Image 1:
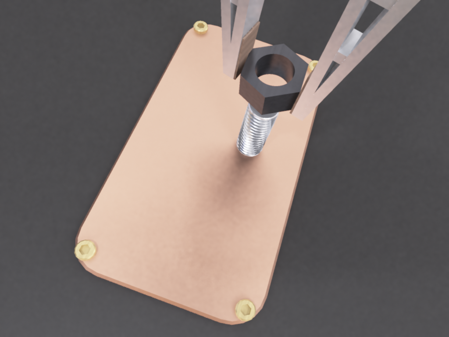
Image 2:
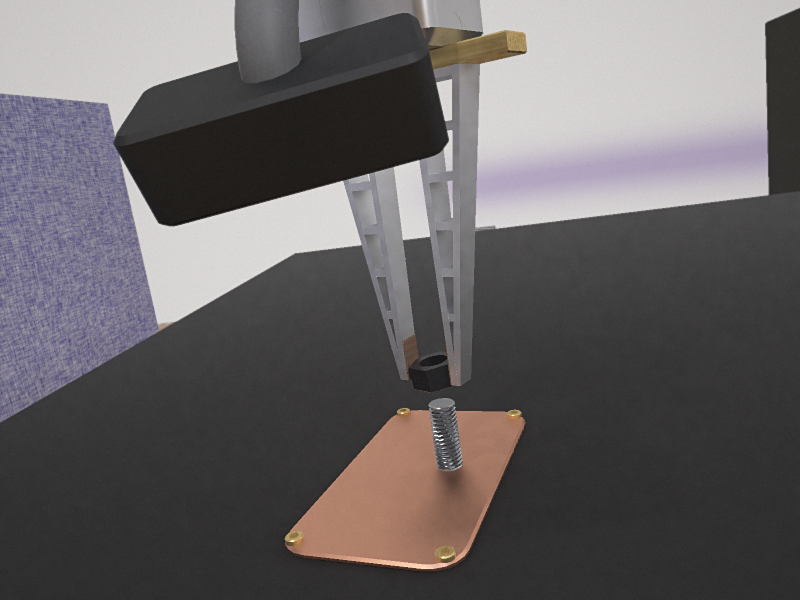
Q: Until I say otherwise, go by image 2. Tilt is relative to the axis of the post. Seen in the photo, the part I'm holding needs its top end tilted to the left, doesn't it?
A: No
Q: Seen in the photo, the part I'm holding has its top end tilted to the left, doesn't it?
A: Yes
